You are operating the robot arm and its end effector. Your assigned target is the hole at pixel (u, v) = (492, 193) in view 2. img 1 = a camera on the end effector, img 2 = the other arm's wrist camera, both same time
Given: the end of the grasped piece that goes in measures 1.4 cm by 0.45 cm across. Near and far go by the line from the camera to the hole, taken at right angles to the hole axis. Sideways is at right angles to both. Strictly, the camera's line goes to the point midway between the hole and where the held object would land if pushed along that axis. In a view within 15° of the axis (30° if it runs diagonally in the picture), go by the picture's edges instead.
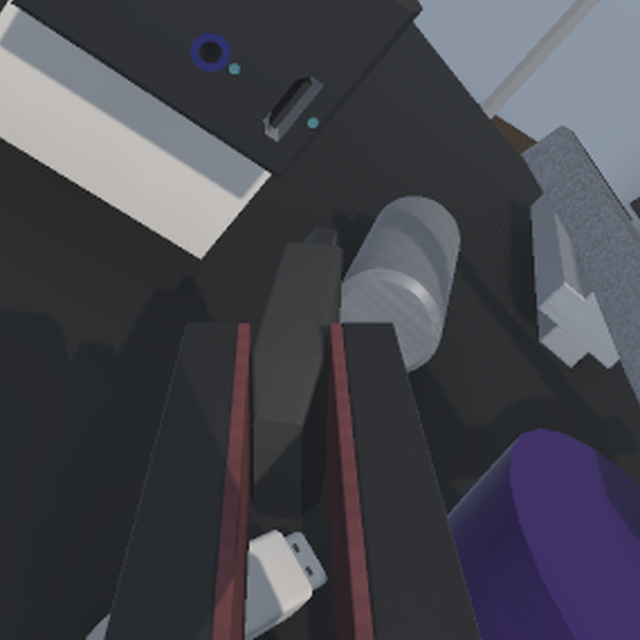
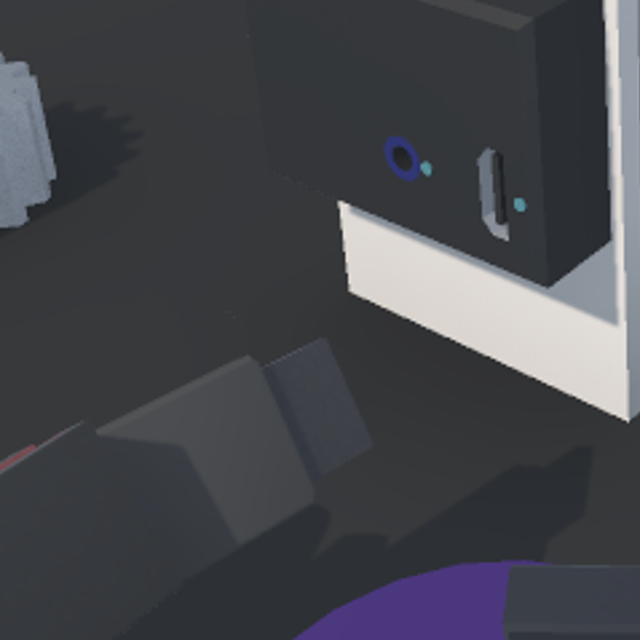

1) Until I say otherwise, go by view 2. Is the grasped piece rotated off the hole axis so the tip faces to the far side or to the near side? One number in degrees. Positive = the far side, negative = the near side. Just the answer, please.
-7
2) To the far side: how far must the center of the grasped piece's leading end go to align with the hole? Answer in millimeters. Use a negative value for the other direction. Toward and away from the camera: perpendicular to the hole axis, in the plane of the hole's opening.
2.8
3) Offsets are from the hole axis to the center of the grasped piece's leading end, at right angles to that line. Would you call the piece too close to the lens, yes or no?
Yes
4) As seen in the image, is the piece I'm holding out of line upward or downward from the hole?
downward
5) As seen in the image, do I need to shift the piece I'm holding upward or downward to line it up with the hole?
upward
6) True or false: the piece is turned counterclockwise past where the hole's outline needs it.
True
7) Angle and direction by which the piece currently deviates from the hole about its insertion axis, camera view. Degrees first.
37° counterclockwise
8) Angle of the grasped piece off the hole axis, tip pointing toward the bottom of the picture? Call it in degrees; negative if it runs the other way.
7
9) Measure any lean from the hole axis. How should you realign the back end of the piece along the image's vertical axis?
Tilt it down
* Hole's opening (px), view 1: [290, 107]
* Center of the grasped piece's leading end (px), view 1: [319, 271]
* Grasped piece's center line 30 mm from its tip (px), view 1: [291, 404]
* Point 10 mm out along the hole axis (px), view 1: [290, 129]
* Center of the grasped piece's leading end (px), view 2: [343, 392]
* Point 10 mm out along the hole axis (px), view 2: [443, 225]
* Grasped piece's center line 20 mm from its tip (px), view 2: [186, 478]
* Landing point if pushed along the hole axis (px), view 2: [544, 247]
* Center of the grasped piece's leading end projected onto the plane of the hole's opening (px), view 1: [311, 155]
